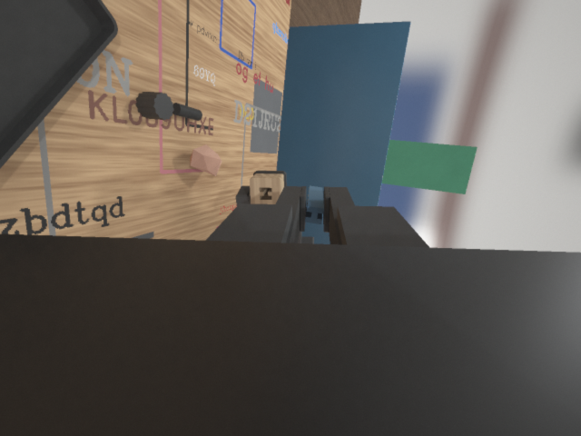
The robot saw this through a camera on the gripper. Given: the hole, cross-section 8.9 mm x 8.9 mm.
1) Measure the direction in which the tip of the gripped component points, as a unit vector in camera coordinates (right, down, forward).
[0.09, -0.33, 0.94]
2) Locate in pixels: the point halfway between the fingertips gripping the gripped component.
(314, 202)
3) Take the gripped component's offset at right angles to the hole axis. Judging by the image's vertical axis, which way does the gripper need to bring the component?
Down
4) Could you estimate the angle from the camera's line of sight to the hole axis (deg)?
17.7°
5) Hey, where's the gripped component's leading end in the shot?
(315, 192)
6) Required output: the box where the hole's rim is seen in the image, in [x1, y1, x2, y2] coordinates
[259, 187, 271, 199]
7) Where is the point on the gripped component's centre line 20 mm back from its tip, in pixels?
(314, 201)
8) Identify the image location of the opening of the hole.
(265, 193)
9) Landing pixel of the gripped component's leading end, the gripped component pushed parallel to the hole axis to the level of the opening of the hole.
(315, 189)
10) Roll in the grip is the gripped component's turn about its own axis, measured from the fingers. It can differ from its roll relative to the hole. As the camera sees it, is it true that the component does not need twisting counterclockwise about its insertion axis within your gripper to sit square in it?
No
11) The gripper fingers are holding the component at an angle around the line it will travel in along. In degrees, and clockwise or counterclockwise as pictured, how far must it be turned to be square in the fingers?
7.6 degrees, counterclockwise
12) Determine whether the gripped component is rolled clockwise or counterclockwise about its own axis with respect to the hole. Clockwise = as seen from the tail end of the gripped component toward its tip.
Clockwise
